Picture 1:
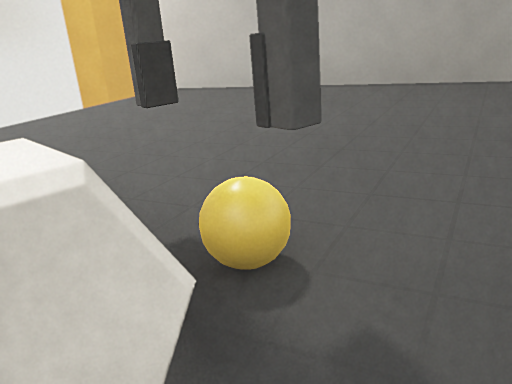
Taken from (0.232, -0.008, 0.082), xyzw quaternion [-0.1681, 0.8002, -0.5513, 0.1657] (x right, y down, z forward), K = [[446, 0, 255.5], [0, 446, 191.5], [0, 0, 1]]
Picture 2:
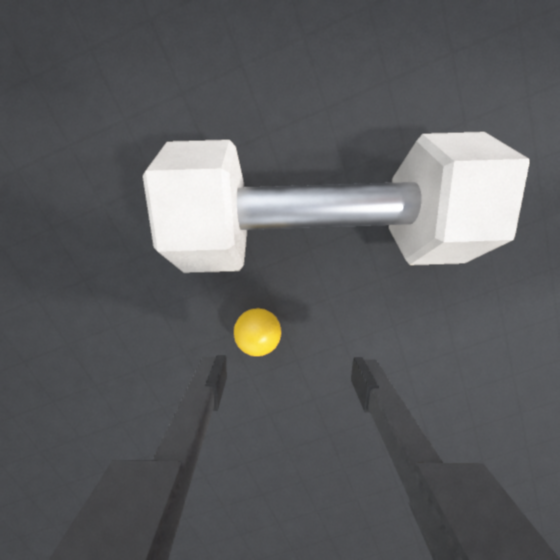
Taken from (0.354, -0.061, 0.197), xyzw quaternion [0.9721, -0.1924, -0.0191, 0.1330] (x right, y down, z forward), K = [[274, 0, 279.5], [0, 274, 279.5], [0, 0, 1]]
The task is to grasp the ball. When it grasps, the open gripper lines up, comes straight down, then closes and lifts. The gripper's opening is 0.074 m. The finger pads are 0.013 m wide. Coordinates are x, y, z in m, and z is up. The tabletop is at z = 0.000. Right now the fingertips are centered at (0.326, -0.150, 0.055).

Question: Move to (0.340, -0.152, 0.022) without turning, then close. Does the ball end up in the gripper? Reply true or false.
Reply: false

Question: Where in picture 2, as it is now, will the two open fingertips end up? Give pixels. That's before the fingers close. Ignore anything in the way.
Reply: (254, 336) and (359, 337)

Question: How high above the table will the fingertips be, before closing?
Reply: 0.022 m

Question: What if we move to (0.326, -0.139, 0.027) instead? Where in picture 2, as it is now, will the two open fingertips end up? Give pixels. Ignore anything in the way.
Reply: (227, 330) and (335, 332)

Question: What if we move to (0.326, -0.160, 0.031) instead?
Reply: (239, 359) and (347, 361)

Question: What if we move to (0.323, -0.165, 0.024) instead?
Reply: (238, 361) and (342, 362)

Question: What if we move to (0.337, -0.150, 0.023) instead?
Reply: (249, 335) and (354, 337)

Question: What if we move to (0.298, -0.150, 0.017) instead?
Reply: (201, 350) and (302, 351)

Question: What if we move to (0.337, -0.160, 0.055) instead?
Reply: (250, 374) and (373, 376)

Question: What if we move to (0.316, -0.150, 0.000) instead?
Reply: (226, 331) and (321, 333)

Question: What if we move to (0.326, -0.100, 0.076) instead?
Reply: (172, 306) and (330, 309)
